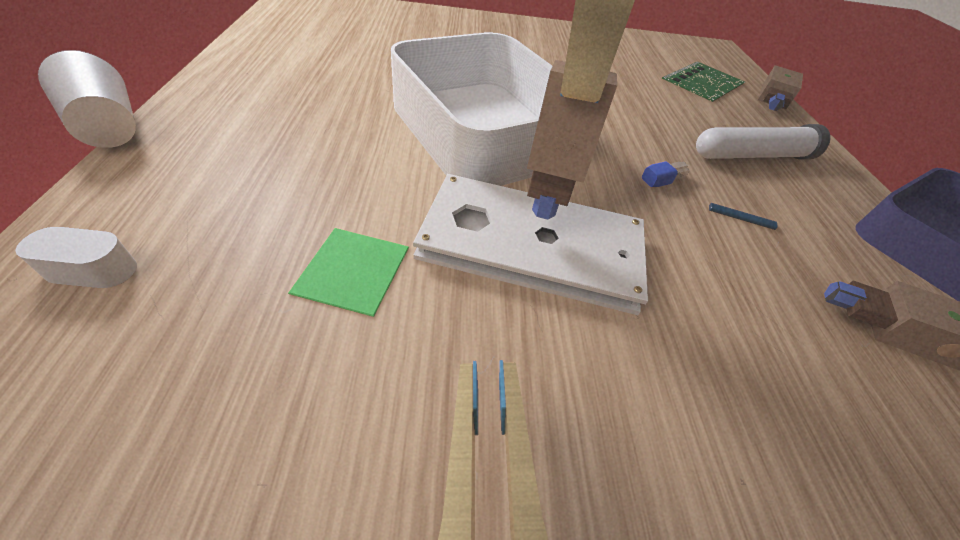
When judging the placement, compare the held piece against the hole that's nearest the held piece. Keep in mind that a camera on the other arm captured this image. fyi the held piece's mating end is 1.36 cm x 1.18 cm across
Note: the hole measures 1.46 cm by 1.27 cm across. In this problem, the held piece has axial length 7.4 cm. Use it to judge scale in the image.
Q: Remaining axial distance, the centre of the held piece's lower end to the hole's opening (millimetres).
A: 15.5 mm
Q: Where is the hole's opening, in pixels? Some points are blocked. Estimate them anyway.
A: (546, 235)
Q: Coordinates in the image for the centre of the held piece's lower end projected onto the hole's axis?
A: (553, 215)
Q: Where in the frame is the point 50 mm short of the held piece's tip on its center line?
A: (569, 125)
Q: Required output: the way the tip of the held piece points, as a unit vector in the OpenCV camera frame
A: [-0.15, 0.75, 0.64]
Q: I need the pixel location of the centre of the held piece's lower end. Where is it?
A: (543, 213)
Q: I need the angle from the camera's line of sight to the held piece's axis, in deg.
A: 59.8 degrees
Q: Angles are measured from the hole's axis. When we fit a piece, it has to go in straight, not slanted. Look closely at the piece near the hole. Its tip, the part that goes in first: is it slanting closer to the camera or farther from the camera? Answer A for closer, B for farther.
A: A
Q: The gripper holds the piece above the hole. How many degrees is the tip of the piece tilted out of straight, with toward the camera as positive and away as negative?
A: +9.0°
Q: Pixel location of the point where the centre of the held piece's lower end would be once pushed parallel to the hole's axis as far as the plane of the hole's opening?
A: (537, 233)
